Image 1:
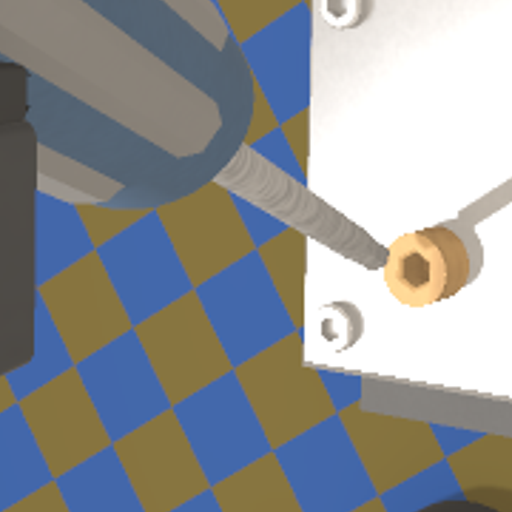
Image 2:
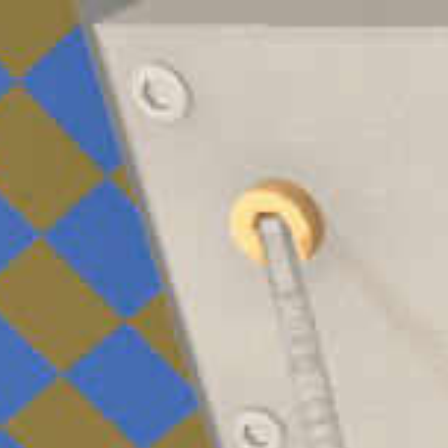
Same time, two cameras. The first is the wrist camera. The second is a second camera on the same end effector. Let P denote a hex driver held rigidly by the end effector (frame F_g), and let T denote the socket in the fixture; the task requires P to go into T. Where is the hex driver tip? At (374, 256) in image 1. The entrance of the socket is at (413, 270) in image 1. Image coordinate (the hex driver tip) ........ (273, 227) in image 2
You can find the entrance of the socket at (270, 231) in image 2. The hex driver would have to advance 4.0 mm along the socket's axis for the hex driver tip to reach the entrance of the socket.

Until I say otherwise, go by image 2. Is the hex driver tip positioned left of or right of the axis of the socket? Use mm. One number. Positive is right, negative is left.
+2.1
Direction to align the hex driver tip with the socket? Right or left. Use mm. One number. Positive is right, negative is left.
-2.1
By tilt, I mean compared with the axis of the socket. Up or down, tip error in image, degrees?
Up 26°
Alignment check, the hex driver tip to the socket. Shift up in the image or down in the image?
down
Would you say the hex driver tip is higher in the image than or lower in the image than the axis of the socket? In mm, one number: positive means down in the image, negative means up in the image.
-1.5
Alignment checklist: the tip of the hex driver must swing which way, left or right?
right
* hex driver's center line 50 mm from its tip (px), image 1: (253, 177)
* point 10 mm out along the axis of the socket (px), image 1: (345, 294)
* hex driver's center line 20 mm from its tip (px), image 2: (311, 384)
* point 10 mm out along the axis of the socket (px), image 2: (231, 264)
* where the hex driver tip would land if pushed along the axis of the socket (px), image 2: (288, 214)
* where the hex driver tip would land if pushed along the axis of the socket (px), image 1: (401, 248)
